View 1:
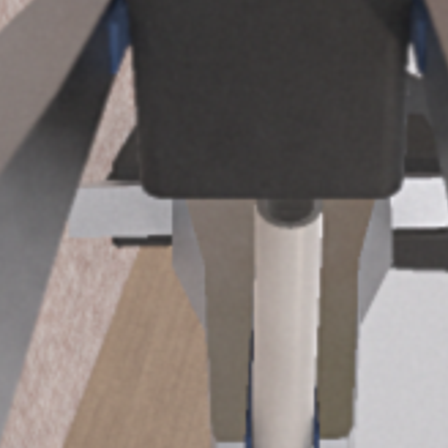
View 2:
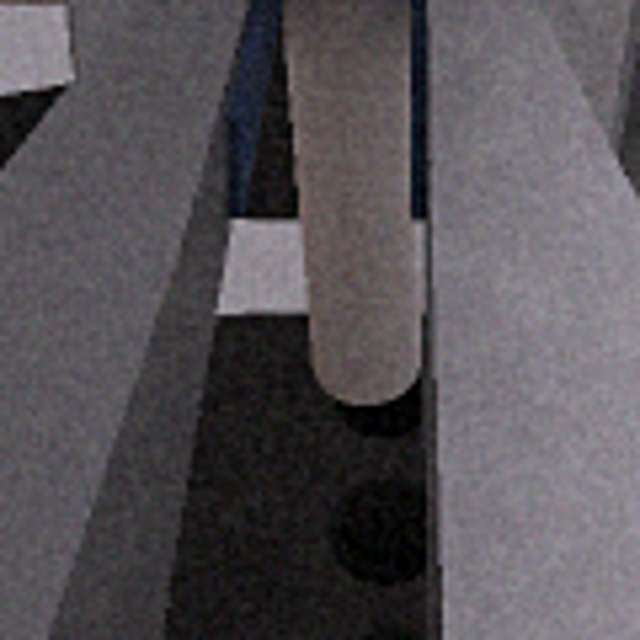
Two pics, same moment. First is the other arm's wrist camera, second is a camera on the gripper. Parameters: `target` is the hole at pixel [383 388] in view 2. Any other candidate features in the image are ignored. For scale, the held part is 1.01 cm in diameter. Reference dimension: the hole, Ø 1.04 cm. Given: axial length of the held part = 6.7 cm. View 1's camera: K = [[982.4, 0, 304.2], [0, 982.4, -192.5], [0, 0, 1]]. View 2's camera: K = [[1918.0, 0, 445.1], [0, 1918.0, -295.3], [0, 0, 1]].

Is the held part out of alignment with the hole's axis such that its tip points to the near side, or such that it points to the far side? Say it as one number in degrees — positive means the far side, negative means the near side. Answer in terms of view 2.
-1
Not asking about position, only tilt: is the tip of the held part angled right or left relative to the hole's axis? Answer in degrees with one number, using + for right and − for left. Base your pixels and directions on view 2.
2
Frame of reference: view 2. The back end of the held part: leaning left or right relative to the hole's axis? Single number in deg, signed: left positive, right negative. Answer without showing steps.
2
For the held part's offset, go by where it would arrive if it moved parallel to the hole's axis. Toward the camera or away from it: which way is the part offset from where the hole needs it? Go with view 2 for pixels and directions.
Toward
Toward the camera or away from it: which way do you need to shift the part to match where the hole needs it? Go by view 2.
Away
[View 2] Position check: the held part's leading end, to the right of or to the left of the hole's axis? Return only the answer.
Left
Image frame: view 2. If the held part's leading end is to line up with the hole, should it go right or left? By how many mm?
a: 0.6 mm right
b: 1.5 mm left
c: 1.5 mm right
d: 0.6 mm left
c
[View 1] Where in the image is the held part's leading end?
(289, 203)
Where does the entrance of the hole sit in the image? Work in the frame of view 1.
(299, 157)
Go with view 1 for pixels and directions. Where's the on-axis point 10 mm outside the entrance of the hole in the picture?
(299, 212)
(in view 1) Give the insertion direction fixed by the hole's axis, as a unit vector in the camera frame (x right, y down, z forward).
[0.00, -0.93, -0.36]
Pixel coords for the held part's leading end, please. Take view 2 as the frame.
(367, 356)
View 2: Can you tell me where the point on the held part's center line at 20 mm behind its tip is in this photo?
(359, 217)
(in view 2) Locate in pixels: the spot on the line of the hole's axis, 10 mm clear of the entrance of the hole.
(383, 328)
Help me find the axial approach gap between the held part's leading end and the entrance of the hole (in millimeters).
13.1
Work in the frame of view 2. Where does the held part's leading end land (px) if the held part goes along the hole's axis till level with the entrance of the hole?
(367, 434)
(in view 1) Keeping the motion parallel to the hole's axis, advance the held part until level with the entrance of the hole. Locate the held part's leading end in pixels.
(289, 133)
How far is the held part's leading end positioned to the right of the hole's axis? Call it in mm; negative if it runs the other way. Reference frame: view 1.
-1.5
